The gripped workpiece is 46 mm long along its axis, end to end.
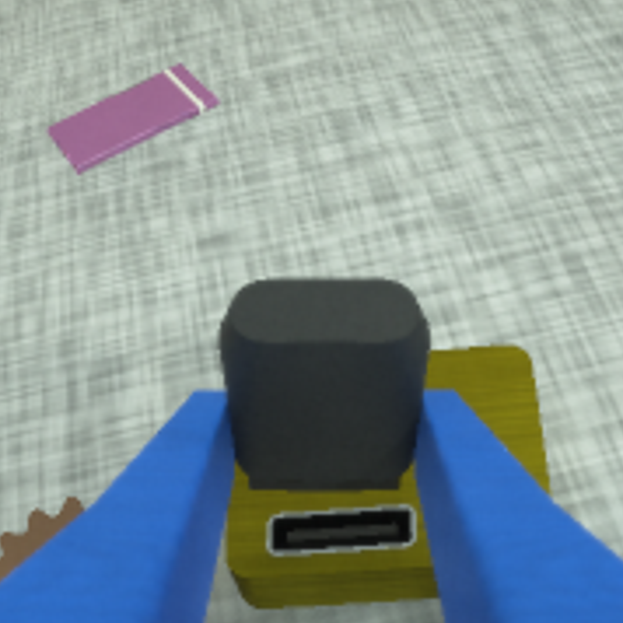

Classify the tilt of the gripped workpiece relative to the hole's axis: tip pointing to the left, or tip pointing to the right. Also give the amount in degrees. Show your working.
Tip at x=324, y=473
30 mm back along its center line: x=324, y=377
If it were straight, that would be at x=295, y=362
The difference has a component of 24.3 px to the right
At about 6.73 px/mm, that's 24.3 / 6.73 = 3.6 mm
Its top leans asin(3.6 / 30) = 7° that way, so its tip points to the left
Answer: Left, 7°
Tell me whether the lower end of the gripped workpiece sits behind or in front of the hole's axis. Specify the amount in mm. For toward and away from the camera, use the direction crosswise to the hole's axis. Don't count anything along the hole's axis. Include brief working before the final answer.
Tip at x=324, y=473, hole at x=341, y=530
Gap along the axis ≈ 20.8 mm
Pushed straight in, it lands at x=340, y=535
Its miss has a component of 4.5 px toward the viewer
Scale that way ≈ 4.52 px/mm
Offset = 4.5 / 4.52 = 1.0 mm
Answer: In front, 1.0 mm
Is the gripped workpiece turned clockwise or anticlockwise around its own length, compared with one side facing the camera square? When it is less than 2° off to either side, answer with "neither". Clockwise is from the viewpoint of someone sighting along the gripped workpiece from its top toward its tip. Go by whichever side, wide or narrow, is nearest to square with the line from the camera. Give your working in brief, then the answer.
Across its tip, its midline runs from x=249, y=473 to x=400, y=473
Square to the camera, that would run from x=249, y=473 to x=400, y=473
So it's rolled about 0°
Answer: neither
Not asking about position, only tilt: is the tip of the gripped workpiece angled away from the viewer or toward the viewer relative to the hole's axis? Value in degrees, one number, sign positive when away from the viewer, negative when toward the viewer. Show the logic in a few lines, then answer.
Tip at x=324, y=473
30 mm back along its center line: x=324, y=377
If it were straight, that would be at x=295, y=362
The difference has a component of 19.6 px toward the viewer
At about 5.12 px/mm, that's 19.6 / 5.12 = 3.8 mm
Its top leans asin(3.8 / 30) = 7° that way, so its tip points away from the viewer
Answer: +7
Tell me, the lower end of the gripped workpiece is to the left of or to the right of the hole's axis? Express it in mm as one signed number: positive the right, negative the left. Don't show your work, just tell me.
-0.3
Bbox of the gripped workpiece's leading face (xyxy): [248, 455, 400, 491]
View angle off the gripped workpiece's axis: 28°
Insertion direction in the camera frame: [0.14, 0.64, 0.76]
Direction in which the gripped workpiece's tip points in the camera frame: [0.00, 0.56, 0.83]
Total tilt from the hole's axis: 10°
